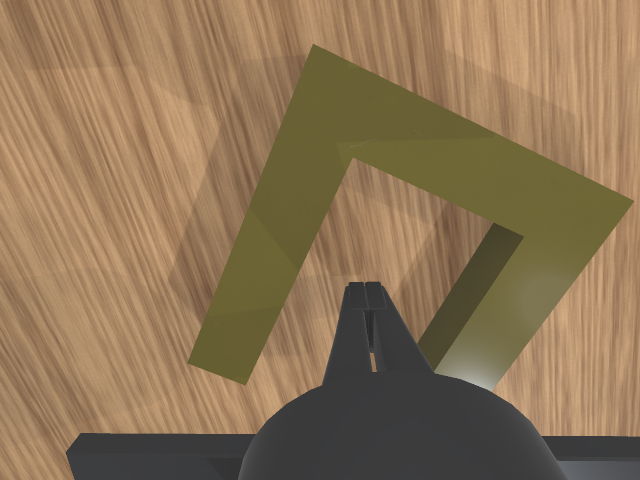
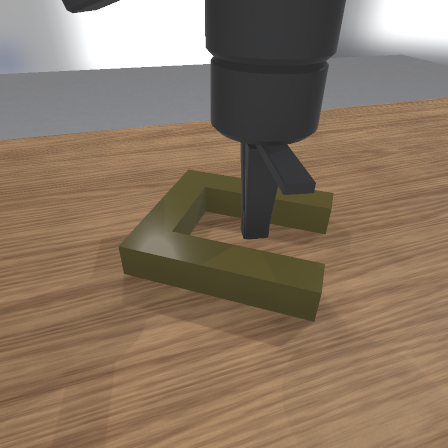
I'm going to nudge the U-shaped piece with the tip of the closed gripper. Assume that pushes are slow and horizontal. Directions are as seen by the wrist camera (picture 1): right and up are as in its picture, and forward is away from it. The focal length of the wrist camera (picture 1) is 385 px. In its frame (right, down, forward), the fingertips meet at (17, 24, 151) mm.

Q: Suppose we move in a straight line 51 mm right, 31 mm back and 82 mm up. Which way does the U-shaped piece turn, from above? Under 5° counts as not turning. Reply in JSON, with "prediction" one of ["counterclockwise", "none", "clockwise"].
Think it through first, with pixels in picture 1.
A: The push goes from (364, 301) to (539, 52).
In picture 1, it goes mostly up.
The center of mass is at (396, 254).
The push's line passes through the center of mass.
Pushing up, through the center of mass, slides it with almost no turn.
Answer: {"prediction": "none"}
